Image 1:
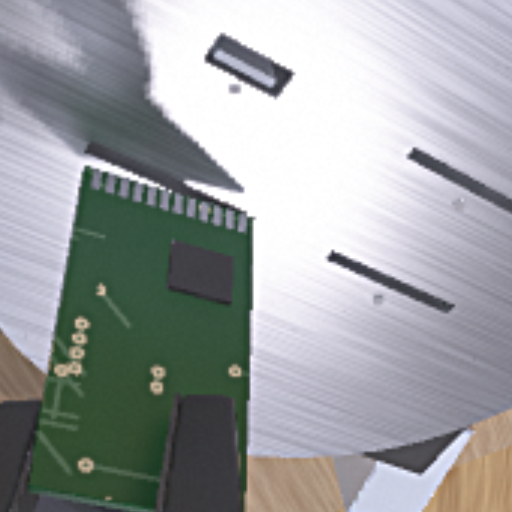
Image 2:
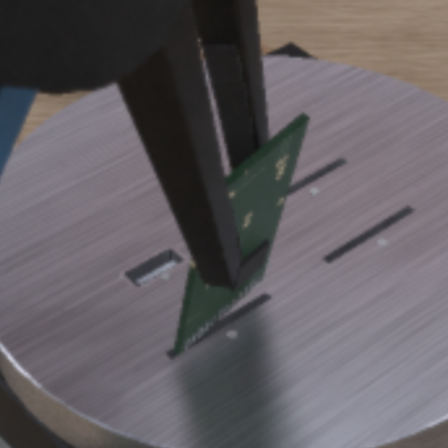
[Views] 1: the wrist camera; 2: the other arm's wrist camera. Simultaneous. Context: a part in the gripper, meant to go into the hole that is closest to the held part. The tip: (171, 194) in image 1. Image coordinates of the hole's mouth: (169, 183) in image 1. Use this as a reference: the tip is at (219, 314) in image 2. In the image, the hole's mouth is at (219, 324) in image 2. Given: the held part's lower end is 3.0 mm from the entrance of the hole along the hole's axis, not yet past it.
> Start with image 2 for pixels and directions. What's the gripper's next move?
Swing the part's back end 9° left and 13° to the far side, pivoting on its tip. Twist it 10° clockwise, as seen from its back end. Then push it straight in.

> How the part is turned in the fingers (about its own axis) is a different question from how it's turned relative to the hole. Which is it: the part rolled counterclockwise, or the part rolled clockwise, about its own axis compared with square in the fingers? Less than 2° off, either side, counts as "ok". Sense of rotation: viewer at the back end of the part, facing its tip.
Clockwise
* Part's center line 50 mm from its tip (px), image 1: (139, 506)
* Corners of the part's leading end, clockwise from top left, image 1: (85, 163), (255, 215), (251, 222), (81, 171)
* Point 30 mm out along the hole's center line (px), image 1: (186, 314)
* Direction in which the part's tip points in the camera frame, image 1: [-0.04, -0.78, 0.63]
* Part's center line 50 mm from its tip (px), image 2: (257, 156)
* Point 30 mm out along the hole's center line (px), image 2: (214, 212)
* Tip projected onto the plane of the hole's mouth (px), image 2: (219, 324)
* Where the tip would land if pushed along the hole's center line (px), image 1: (169, 182)
